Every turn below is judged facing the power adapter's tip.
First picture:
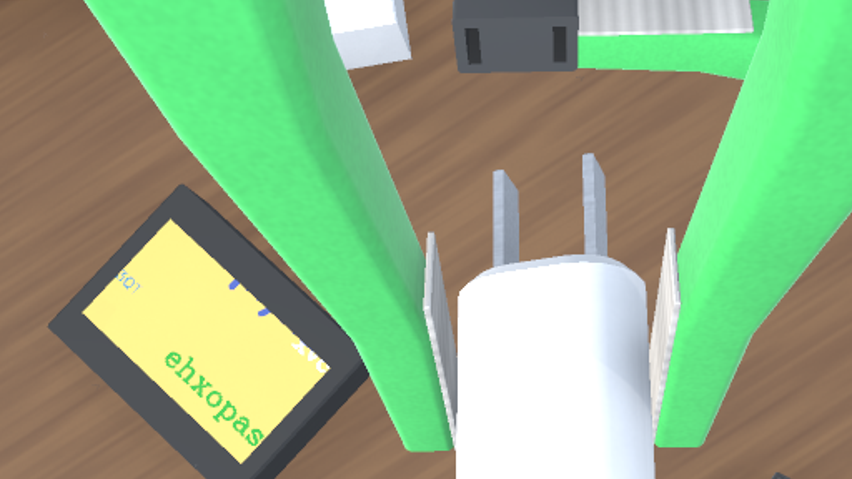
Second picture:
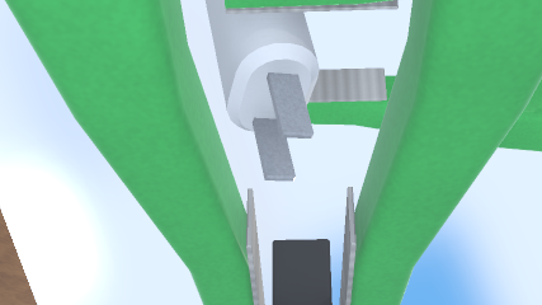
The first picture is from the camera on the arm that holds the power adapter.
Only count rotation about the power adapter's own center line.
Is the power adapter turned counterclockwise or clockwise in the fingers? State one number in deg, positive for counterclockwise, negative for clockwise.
-17
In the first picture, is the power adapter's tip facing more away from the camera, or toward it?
away
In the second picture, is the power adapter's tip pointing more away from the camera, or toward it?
toward
